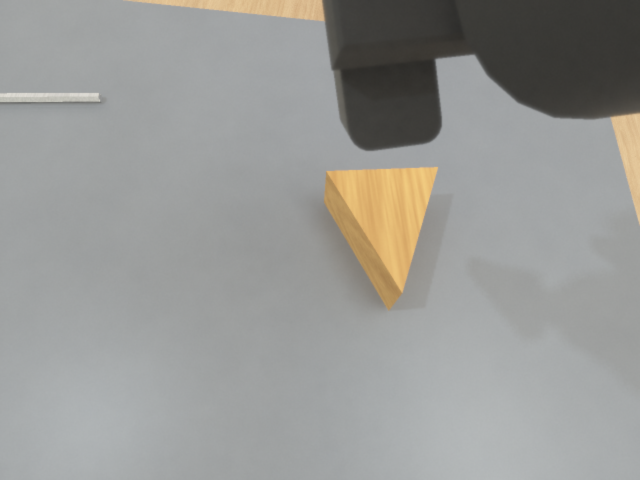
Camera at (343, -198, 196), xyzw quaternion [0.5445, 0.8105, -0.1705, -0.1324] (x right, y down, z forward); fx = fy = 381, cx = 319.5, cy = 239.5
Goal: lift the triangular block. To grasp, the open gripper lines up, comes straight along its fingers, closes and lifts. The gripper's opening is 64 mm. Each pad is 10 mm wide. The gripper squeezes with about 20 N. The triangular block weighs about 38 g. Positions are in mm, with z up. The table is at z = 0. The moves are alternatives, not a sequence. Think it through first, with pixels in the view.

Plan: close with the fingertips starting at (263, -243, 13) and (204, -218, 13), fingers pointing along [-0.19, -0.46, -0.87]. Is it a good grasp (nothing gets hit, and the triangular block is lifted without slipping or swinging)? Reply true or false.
Open fingertips: (288, 228) and (367, 160)
Their height above the table: 13 mm
Way in: clear.
The fingers overlap it by 25 mm from their tips.
They meet a corner or a slope.
That's too steep for friction to hold.
Answer: false

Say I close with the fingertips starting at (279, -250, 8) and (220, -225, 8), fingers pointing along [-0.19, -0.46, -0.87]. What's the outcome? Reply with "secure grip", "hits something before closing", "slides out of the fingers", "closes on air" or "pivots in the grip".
Open fingertips: (263, 251) and (345, 180)
Their height above the table: 8 mm
Way in: a finger hits the triangular block at (376, 173).
Answer: hits something before closing
